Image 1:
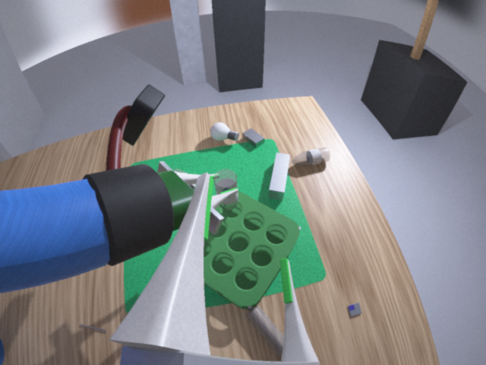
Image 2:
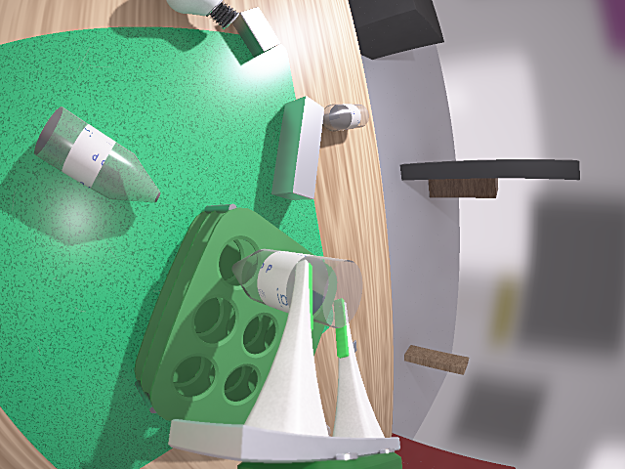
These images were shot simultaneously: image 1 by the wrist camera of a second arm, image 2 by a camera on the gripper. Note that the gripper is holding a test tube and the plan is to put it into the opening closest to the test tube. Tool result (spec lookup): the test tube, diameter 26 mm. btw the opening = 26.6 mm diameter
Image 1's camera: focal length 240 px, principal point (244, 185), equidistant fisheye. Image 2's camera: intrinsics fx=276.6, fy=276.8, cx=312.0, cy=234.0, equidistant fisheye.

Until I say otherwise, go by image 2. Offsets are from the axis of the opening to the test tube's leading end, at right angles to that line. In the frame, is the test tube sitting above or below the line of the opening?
Below
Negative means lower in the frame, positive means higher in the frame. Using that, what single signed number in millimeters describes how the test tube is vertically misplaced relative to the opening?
-3.4 mm
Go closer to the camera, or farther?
Farther.
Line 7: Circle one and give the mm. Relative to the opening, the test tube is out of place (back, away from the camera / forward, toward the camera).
Forward, toward the camera, 2.1 mm
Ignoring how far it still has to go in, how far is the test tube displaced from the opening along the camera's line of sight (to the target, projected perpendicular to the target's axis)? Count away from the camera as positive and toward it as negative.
-2.1 mm
